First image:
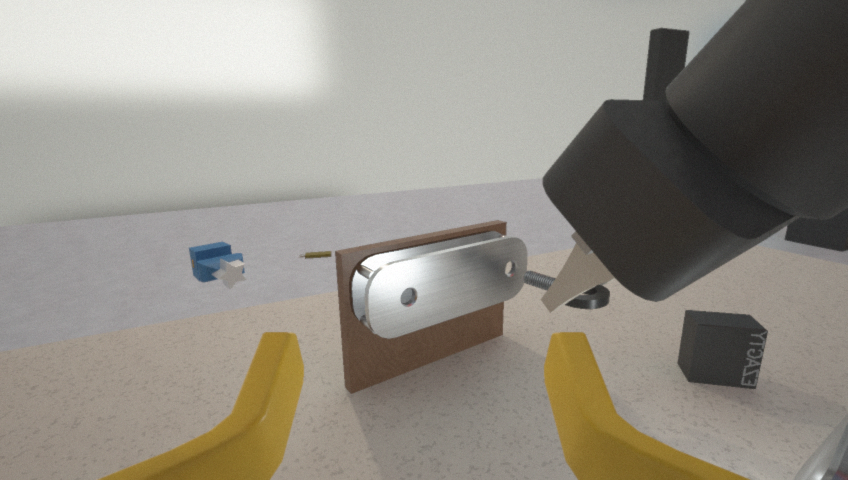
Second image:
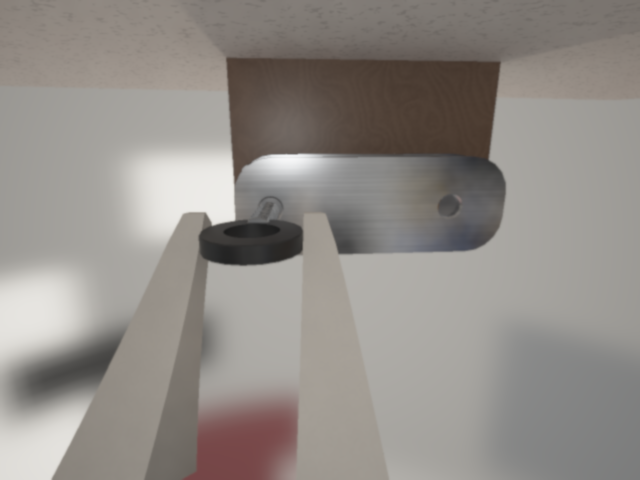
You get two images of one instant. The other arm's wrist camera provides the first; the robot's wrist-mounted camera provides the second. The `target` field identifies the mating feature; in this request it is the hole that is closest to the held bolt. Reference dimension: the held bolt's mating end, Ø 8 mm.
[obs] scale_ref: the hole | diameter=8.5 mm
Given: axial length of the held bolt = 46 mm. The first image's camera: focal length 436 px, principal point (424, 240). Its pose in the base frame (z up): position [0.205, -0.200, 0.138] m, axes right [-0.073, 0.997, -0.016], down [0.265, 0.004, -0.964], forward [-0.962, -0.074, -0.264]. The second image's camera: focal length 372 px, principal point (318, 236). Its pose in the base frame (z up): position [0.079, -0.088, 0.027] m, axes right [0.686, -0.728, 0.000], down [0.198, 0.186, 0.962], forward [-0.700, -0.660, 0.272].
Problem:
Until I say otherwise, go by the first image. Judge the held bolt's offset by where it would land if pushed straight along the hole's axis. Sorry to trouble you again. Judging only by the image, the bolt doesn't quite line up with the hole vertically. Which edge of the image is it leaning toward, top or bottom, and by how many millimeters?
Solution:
Bottom, 1.2 mm
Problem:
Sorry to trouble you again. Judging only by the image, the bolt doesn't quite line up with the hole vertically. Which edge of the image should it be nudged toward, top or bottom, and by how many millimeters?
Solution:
Top, 1.2 mm
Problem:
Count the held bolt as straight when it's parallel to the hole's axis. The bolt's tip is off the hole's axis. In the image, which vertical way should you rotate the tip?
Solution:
Up
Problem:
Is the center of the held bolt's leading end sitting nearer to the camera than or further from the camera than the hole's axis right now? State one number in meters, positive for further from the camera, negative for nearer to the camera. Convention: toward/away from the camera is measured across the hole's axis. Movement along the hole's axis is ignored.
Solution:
0.0006
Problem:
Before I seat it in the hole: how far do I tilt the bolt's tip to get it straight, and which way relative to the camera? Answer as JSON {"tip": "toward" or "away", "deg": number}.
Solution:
{"tip": "away", "deg": 4}
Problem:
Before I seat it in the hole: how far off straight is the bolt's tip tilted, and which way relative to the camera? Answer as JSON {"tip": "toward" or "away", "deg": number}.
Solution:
{"tip": "toward", "deg": 4}
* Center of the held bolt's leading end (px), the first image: (527, 276)
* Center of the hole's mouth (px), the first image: (511, 268)
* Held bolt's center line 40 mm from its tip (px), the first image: (594, 298)
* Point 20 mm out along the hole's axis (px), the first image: (538, 278)
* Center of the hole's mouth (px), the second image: (270, 209)
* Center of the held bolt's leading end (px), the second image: (268, 212)
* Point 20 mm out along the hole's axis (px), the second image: (267, 221)
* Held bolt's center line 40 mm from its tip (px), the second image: (247, 248)
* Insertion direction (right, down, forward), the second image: [-0.08, -0.27, 0.96]
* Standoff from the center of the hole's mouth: 0.0125 m
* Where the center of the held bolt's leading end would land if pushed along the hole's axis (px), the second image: (270, 205)
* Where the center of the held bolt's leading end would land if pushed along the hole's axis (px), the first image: (511, 270)
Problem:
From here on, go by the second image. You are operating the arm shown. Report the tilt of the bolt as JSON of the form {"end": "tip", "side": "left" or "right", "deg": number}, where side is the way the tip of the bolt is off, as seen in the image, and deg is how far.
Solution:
{"end": "tip", "side": "right", "deg": 4}
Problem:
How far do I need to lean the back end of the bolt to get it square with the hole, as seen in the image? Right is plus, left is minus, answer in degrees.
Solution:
4°
